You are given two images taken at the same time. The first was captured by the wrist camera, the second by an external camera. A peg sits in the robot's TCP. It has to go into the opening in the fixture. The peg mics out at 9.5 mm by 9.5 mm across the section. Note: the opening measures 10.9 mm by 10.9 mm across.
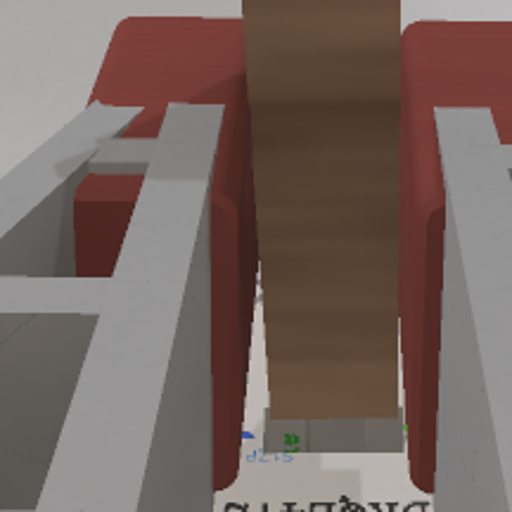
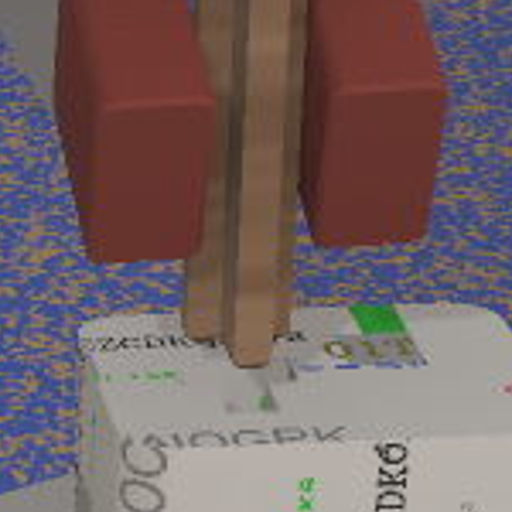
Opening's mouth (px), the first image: [334, 395]
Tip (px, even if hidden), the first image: [334, 374]
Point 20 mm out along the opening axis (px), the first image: [329, 219]
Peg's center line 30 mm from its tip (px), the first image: [326, 84]
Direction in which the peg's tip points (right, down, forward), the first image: [0.02, 0.76, 0.65]
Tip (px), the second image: [241, 350]
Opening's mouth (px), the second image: [242, 388]
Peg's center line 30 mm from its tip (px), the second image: [256, 36]
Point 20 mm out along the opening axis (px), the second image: [252, 182]
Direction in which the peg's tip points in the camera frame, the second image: [0.01, 0.91, 0.41]
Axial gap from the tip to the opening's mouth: 3 mm
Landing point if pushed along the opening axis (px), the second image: [239, 385]
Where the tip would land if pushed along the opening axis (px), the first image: [335, 402]
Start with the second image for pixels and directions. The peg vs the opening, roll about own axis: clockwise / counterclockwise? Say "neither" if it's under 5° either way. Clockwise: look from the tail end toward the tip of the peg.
neither
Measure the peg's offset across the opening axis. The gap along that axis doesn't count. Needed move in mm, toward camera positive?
1 mm
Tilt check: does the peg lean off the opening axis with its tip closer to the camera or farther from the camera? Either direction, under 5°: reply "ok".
ok
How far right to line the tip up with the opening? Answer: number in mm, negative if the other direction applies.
0
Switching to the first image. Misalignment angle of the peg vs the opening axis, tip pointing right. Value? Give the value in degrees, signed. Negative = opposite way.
0.0
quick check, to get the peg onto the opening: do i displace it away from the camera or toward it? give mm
away from the camera, 1 mm
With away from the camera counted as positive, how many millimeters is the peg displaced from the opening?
-1 mm
